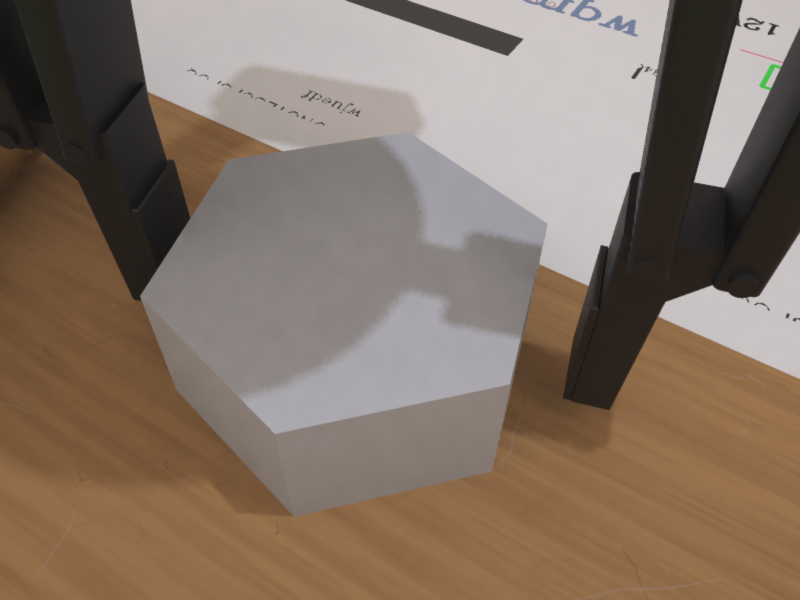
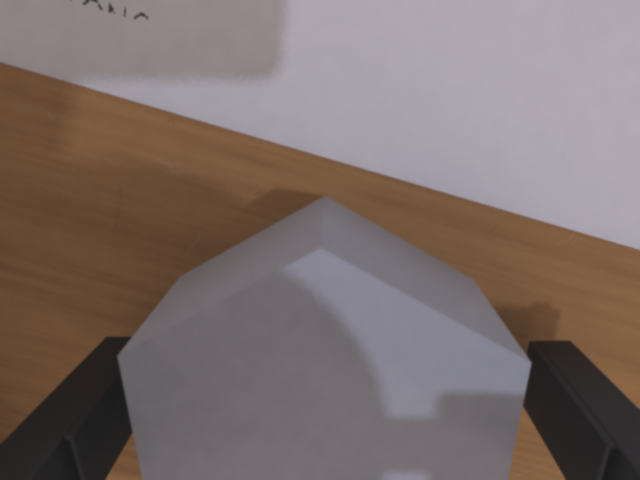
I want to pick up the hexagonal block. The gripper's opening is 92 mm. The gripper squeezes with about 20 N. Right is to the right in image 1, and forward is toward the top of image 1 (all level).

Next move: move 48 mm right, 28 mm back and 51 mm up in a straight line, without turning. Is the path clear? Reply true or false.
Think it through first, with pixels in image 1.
Path of the gripper's tip: (369, 323) to (656, 267)
Height above the table: 10 mm to 61 mm
After 9 mm, a finger hits the hexagonal block at (170, 249).
Answer: false
